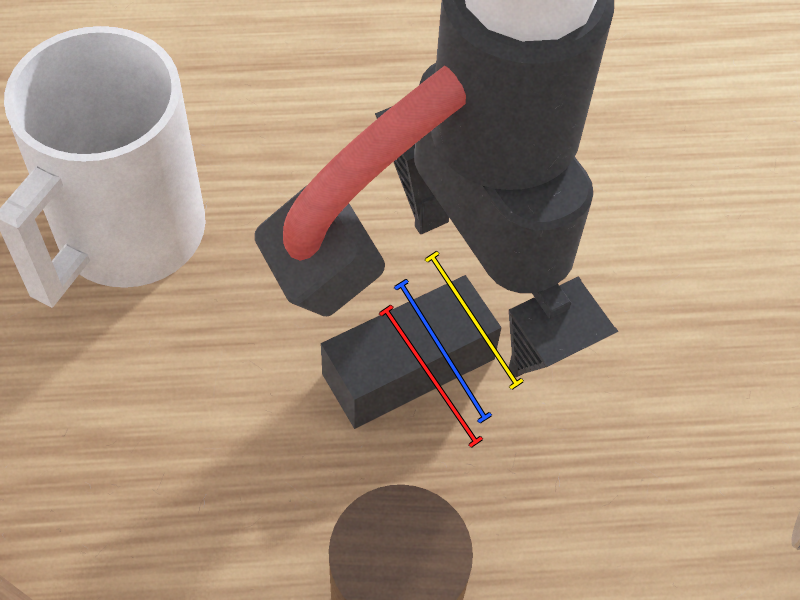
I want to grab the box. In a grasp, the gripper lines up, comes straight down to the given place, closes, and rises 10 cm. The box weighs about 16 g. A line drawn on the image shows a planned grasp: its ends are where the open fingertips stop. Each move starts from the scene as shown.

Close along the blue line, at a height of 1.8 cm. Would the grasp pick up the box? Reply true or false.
true

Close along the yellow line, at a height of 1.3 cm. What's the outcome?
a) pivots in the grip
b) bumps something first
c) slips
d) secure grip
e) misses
d
